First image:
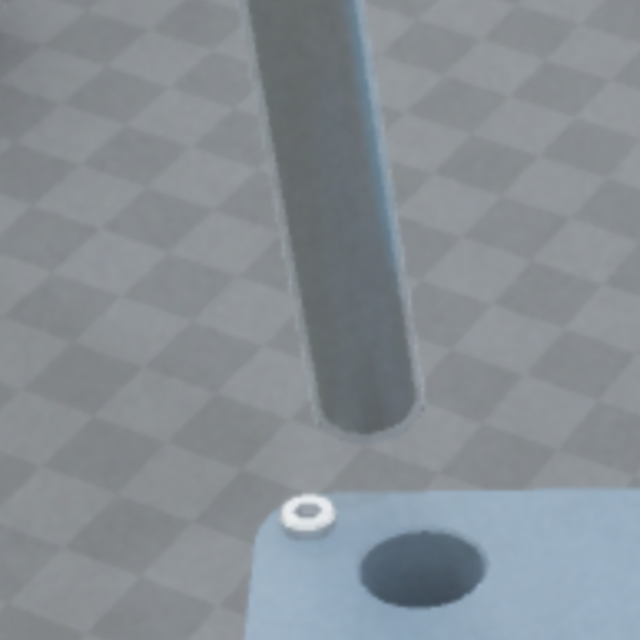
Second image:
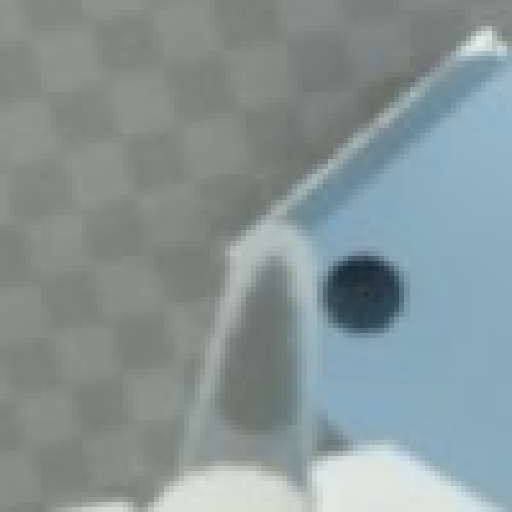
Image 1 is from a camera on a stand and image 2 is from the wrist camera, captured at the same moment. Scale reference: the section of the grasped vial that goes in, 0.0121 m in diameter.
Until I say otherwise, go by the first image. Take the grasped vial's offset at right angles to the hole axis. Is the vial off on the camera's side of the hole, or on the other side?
the other side

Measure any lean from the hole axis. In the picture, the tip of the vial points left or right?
right

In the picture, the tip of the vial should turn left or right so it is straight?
left

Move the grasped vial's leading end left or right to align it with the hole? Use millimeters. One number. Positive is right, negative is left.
5
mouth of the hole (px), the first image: [422, 566]
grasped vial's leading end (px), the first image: [370, 413]
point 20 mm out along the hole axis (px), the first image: [413, 414]
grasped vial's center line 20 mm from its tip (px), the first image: [345, 262]
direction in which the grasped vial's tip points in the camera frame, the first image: [0.01, 0.76, 0.65]
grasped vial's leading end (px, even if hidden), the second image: [275, 260]
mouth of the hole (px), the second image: [363, 295]
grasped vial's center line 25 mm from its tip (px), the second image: [269, 308]
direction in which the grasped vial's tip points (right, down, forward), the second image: [0.09, -0.41, 0.91]
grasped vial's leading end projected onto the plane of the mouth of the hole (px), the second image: [275, 249]
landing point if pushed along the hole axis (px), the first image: [375, 483]

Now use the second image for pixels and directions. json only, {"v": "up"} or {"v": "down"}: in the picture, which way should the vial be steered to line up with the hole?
{"v": "down"}

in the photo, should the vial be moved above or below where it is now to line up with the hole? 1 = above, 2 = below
2

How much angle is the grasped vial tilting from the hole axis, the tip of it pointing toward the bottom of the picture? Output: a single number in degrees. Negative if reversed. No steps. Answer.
-4.3

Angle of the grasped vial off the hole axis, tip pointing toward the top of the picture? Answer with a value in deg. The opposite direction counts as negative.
4.3
